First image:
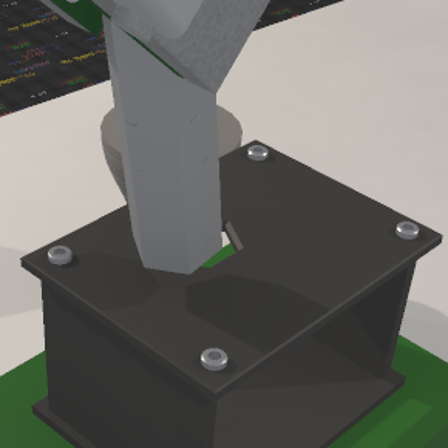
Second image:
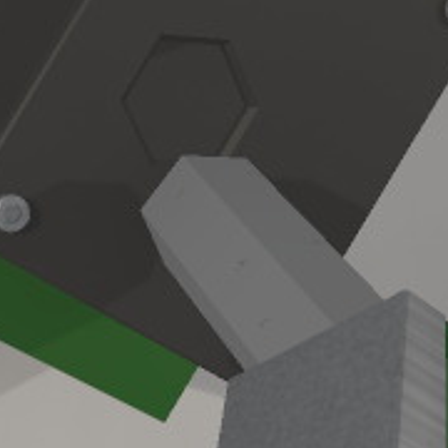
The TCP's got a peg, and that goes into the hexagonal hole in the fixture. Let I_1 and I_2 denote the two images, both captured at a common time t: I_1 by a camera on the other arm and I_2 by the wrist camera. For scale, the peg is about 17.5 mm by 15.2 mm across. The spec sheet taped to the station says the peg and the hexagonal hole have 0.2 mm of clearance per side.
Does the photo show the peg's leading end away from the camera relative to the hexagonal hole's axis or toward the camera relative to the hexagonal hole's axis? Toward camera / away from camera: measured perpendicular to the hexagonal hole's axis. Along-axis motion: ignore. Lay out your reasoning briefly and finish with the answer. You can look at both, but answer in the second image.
The second image: tip at (203, 209), hexagonal hole at (192, 104)
The first image: tip at (177, 242), hexagonal hole at (195, 239)
Let g be the gap along the axis, d the offset away from the second image's camera, and s the offset downward in the second image
s ≈ 12.2 mm
In the second image it looks 5.3 mm out along the axis: 0.44 g + 0.89 d - 0.07 s = 5.3
In the first image it looks -1.0 mm out along the axis: 0.82 g - 0.29 d - 0.49 s = -1.0
Solving: g = 7.2 mm, d = 3.3 mm
So: Away
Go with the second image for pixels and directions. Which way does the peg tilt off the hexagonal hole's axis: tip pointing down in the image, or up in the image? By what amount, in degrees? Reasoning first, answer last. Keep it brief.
Tip at (203, 209)
30 mm back along its center line: (299, 321)
If it were straight, that would be at (319, 265)
The difference has a component of 59.9 px down in the image
At about 8.79 px/mm, that's 59.9 / 8.79 = 6.8 mm
Its rear end leans asin(6.8 / 30) = 13° that way, so its tip points up in the image
So: Up, 13 deg
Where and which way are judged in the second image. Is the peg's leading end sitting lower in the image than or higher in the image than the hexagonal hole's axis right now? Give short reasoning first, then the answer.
Tip at (203, 209), hexagonal hole at (192, 104)
Gap along the axis ≈ 7.3 mm
Pushed straight in, it lands at (179, 198)
Its miss has a component of 91.7 px down in the image
Scale that way ≈ 7.53 px/mm
Offset = 91.7 / 7.53 = 12.2 mm
So: Lower
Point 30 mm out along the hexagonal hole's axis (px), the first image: (204, 104)
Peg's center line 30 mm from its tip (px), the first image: (165, 119)
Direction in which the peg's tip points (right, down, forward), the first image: [0.06, 0.60, 0.80]
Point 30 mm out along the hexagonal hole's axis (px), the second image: (304, 142)
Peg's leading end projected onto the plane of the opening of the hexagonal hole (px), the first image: (175, 273)
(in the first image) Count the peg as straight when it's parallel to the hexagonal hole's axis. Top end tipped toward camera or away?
toward
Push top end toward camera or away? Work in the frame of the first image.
away
